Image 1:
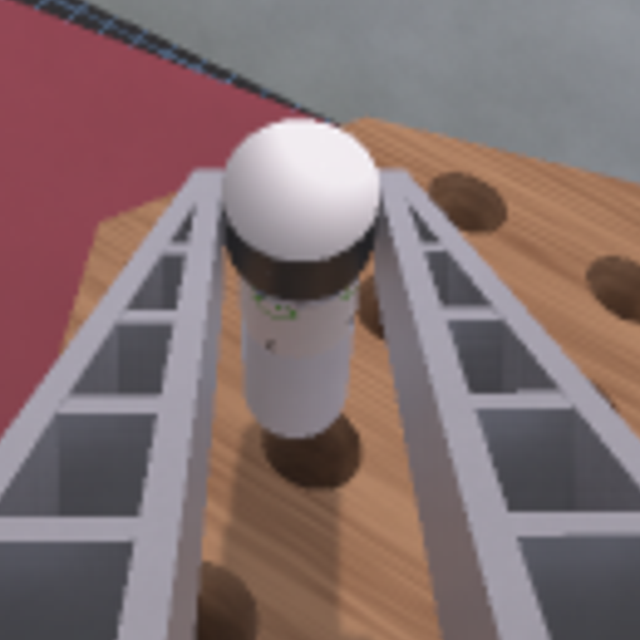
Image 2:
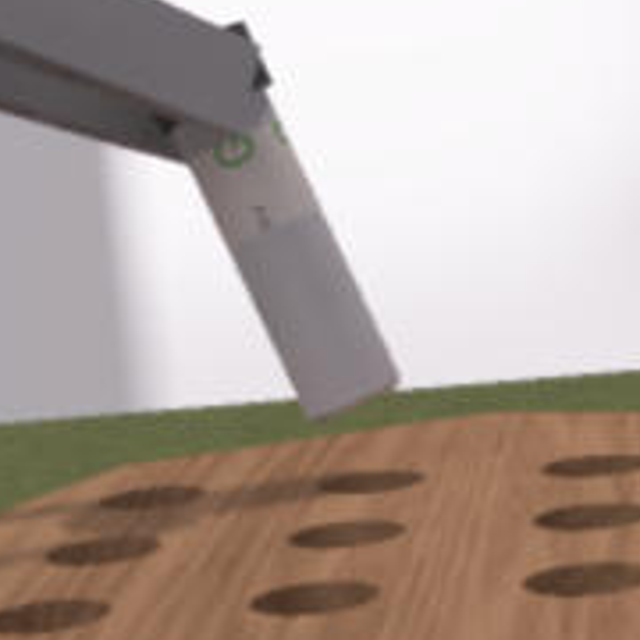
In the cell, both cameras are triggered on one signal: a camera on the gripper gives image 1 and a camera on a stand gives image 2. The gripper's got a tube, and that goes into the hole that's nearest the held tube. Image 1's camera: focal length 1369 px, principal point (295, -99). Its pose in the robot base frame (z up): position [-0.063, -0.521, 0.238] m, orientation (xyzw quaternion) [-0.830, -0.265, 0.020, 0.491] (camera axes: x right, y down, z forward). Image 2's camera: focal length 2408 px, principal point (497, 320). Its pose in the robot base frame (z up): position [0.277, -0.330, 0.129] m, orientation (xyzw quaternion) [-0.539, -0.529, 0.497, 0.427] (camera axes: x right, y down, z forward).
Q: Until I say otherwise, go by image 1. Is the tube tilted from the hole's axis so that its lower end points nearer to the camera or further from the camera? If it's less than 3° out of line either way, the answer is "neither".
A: Further
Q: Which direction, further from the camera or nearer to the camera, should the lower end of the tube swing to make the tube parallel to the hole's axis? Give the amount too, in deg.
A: 20° nearer
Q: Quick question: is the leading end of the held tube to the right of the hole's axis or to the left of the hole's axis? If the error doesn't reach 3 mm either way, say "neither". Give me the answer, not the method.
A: Left
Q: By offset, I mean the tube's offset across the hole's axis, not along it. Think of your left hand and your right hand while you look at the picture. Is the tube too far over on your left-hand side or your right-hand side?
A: It's too far over on the left-hand side.
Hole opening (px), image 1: (311, 443)
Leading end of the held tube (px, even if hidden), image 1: (295, 387)
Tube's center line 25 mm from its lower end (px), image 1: (297, 318)
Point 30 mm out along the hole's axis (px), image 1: (358, 318)
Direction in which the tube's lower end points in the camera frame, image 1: [-0.01, 0.66, 0.75]
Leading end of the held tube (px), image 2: (357, 403)
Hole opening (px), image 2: (372, 482)
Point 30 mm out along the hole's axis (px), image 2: (354, 291)
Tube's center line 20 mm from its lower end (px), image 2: (302, 288)
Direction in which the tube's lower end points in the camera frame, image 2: [0.42, 0.90, 0.06]
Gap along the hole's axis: 11.6 mm
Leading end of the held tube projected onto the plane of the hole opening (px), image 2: (364, 475)
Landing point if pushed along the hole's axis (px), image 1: (279, 434)
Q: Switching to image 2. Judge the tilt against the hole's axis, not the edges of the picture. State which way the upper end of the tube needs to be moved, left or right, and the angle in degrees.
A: Right, 20 degrees
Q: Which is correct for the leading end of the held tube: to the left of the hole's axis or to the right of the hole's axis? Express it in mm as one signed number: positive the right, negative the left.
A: -1.2
